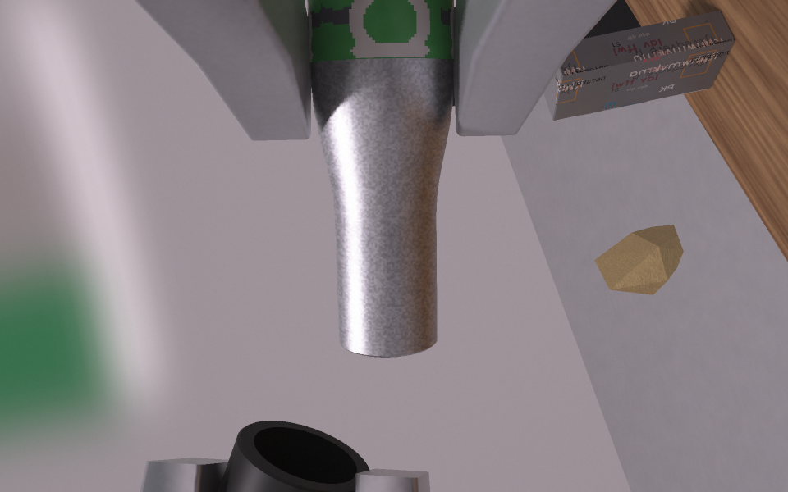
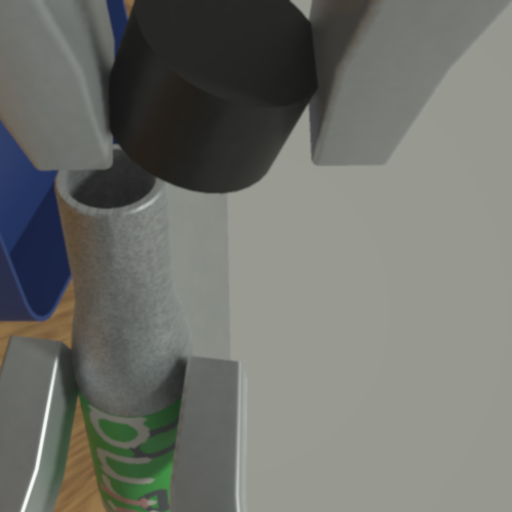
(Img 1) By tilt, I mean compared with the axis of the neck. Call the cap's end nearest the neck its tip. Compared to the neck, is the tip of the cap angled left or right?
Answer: Right.
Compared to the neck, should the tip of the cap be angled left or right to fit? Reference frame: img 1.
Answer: Left.
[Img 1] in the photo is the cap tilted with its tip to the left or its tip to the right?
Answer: right
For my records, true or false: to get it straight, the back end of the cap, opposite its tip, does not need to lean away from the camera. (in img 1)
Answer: False
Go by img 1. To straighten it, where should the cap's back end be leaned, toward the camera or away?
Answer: It should be leaned away from the camera.
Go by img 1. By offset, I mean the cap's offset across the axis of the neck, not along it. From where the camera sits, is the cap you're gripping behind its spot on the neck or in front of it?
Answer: In front
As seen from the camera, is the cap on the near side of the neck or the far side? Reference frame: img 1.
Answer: near
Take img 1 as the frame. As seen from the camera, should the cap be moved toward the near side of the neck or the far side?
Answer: far
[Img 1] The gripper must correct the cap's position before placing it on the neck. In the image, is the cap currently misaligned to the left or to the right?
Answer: To the left
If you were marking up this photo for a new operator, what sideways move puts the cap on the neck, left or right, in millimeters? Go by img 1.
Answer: Right, 12 mm
